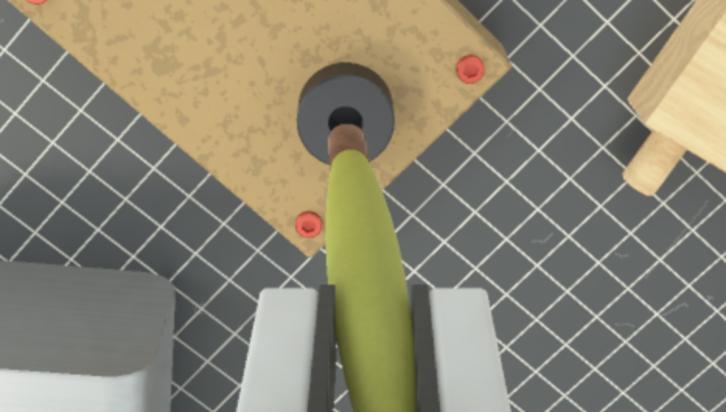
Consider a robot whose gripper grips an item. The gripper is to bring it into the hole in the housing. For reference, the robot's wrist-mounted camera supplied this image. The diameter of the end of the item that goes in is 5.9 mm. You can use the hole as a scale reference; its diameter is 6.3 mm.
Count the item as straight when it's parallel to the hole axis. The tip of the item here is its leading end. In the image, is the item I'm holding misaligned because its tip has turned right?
No
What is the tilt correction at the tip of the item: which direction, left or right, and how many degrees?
Right, 3°
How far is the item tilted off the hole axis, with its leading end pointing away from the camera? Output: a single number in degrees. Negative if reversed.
0
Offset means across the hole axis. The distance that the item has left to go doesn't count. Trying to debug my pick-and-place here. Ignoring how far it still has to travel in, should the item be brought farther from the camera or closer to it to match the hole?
Farther
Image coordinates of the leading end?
(346,141)
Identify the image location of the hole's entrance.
(345,123)
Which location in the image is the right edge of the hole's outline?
(363,123)
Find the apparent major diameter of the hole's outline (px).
35
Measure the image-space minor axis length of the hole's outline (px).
33
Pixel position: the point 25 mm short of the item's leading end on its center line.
(355,203)
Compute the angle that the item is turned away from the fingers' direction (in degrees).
4
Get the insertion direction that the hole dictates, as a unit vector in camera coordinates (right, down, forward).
[-0.02, -0.37, 0.93]
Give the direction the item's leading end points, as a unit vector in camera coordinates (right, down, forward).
[-0.07, -0.36, 0.93]
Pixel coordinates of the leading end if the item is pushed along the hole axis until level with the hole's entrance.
(346,101)
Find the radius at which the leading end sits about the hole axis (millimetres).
4.0
